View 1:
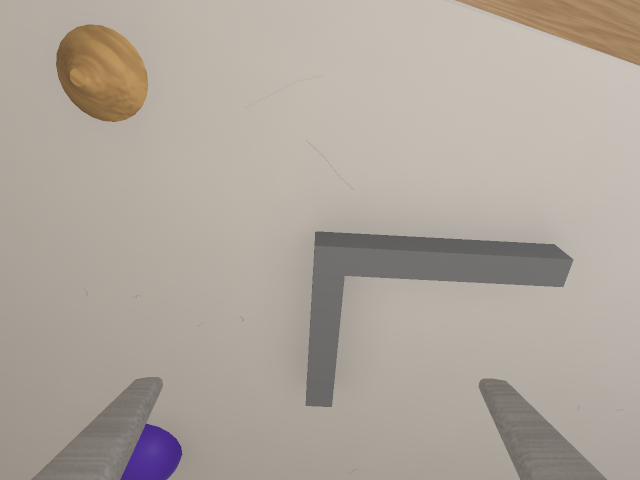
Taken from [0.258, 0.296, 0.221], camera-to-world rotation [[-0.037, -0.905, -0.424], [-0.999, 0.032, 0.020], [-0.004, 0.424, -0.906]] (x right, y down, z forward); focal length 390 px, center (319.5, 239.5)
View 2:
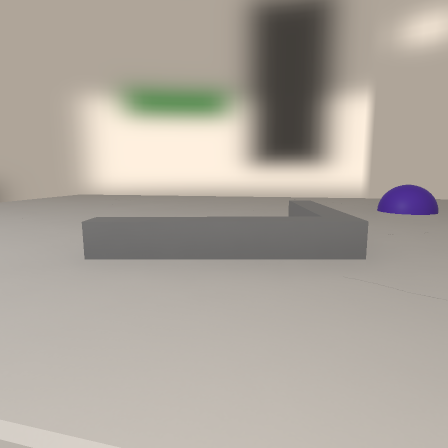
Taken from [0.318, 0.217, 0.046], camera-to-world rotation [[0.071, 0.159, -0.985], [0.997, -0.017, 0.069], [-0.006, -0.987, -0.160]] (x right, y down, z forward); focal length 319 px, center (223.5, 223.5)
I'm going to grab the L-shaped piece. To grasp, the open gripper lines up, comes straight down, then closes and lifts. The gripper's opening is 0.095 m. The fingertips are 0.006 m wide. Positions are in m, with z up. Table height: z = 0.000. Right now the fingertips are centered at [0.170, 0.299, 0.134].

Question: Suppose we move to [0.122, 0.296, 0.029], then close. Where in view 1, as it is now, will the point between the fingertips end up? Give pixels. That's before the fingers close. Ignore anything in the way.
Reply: [328, 309]

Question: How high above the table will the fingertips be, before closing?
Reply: 0.029 m

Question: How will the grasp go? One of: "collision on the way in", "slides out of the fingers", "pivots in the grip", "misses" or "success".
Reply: misses

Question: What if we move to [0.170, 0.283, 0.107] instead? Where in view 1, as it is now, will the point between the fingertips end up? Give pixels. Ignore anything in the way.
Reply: [364, 326]

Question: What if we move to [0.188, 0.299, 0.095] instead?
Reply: [319, 267]

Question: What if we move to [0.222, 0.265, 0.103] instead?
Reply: [423, 181]

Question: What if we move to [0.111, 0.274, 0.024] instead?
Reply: [365, 319]

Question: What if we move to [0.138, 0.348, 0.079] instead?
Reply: [218, 348]

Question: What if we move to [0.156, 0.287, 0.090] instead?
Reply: [350, 327]

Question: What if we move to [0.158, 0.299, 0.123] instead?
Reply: [322, 384]
